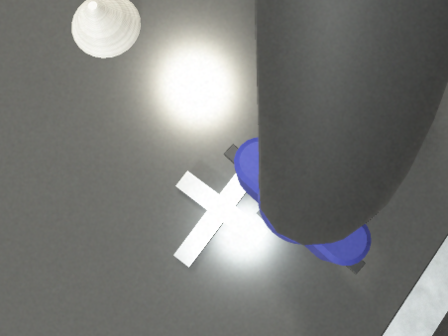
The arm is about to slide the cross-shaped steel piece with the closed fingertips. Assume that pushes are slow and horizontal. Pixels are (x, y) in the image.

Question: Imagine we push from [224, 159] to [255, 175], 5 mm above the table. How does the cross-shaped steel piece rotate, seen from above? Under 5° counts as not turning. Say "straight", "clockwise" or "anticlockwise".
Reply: clockwise
